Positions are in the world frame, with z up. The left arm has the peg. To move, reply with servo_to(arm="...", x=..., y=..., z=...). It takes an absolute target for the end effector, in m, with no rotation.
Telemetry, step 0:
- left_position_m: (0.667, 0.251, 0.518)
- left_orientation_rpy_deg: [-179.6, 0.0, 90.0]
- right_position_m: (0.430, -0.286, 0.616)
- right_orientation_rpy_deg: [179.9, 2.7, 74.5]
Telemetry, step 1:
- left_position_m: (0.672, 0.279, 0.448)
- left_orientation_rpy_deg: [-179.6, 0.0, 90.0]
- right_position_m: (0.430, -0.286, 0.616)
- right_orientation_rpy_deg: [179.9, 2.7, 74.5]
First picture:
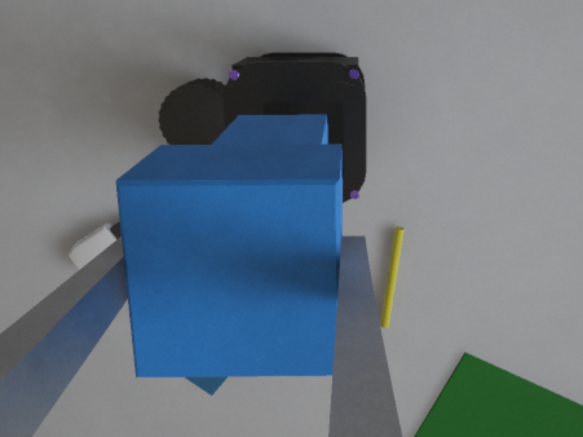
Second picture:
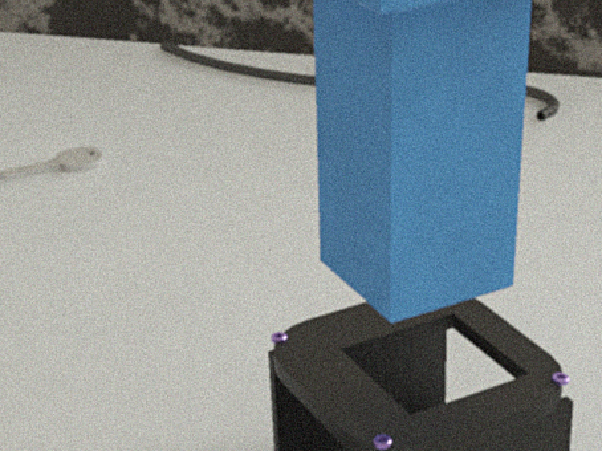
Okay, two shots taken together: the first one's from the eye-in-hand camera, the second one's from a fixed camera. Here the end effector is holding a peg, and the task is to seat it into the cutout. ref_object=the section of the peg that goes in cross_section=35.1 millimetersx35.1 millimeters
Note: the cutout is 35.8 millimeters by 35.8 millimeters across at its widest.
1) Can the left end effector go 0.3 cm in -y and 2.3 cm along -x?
servo_to(arm="left", x=0.649, y=0.276, z=0.448)
